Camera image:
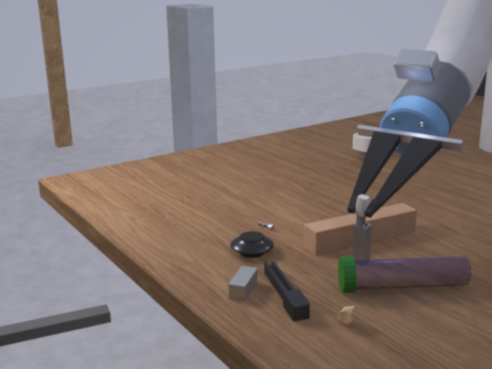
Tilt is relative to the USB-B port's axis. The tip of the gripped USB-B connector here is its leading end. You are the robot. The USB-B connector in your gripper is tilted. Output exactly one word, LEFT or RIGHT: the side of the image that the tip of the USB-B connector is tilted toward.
LEFT
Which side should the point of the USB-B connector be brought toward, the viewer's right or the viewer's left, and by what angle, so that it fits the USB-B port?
The viewer's right, 4.1°
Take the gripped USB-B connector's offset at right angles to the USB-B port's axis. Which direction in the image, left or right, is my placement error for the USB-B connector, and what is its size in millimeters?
Left, 3.1 mm
